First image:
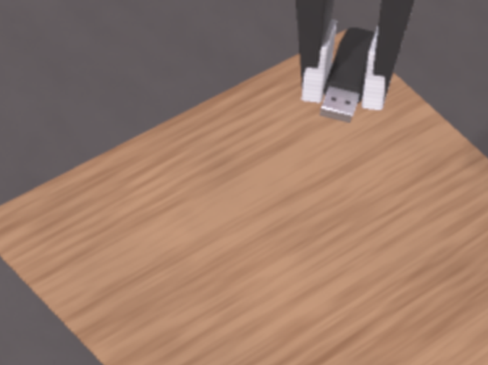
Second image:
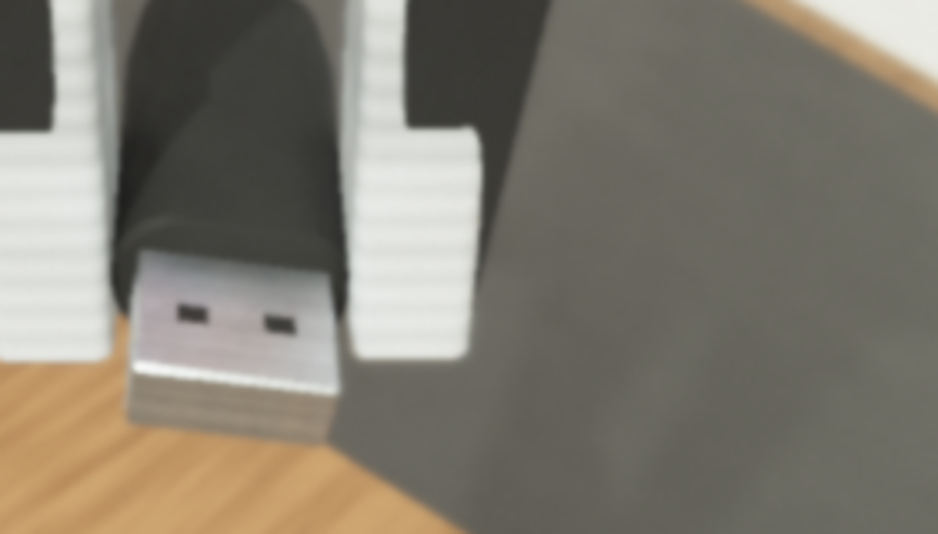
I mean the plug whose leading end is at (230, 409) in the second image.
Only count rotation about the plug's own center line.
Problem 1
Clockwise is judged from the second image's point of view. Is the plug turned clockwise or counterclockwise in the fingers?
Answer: clockwise
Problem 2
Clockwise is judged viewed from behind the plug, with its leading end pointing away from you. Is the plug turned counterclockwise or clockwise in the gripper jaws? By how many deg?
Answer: counterclockwise, 9°
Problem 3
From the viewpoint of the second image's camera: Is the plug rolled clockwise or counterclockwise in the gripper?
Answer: clockwise
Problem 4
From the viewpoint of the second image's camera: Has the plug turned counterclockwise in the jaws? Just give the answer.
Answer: no
